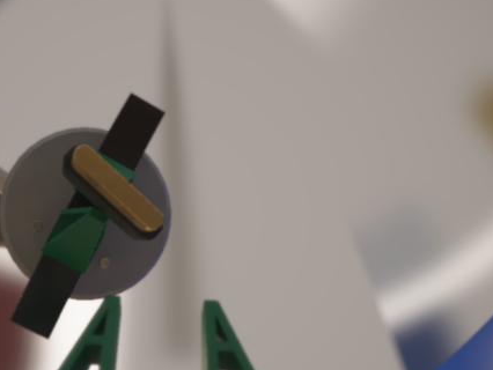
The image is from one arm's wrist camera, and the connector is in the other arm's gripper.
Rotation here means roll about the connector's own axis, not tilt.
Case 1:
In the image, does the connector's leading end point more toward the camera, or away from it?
Toward
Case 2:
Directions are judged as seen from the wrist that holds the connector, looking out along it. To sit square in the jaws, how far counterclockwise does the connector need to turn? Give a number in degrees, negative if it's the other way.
-14
